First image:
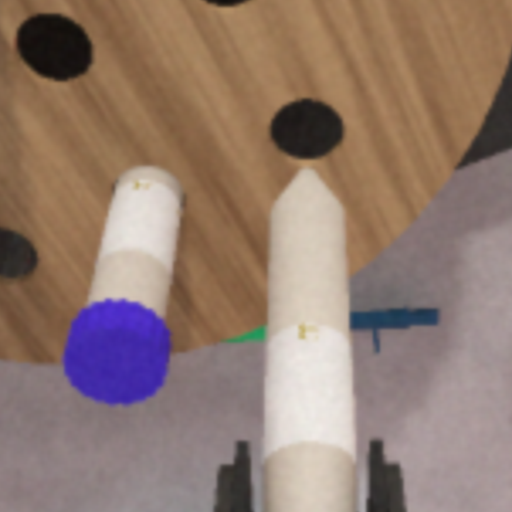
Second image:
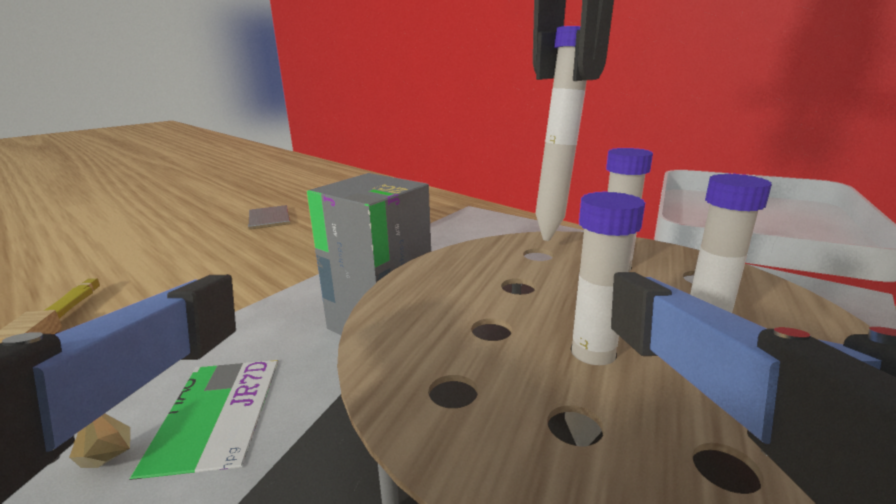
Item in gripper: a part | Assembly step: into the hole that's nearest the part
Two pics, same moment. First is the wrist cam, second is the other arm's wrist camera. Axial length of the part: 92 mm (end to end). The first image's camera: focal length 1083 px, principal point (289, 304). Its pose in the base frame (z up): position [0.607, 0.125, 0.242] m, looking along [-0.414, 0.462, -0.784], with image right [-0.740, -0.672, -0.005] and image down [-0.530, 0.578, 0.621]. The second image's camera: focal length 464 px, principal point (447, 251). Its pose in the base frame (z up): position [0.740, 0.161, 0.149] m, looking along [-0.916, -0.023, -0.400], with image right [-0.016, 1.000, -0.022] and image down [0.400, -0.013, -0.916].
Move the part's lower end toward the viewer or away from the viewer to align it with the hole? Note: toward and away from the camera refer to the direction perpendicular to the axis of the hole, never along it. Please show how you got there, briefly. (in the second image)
The second image: tip at (546, 239), hole at (538, 254)
The first image: tip at (306, 175), hole at (306, 133)
Let g be the gap along the axis, d the offset away from the second image's camera, and s the offset to the right in the second image
s ≈ 3.4 mm
In the second image it looks 7.4 mm out along the axis: 0.92 g + 0.4 d = 7.4
In the first image it looks -0.1 mm across the axis (right is positive): 0.58 d - 0.82 s = -0.1
Solving: g = 6.0 mm, d = 4.6 mm
Final answer: toward

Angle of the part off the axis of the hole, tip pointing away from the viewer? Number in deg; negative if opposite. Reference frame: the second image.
-6

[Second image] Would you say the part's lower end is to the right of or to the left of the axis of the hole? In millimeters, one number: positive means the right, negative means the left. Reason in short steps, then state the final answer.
Tip at (546, 239), hole at (538, 254)
Gap along the axis ≈ 6.1 mm
Pushed straight in, it lands at (545, 251)
Its miss has a component of 7.1 px to the right
Scale that way ≈ 2.11 px/mm
Offset = 7.1 / 2.11 = 3.4 mm
Final answer: 3.4
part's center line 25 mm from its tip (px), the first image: (307, 265)
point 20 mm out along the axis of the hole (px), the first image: (307, 188)
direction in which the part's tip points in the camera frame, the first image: [0.01, -0.71, 0.70]
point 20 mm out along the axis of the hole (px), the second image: (540, 215)
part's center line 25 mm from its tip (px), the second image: (554, 188)
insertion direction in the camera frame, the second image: [0.02, 0.92, 0.40]
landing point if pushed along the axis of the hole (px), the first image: (306, 158)
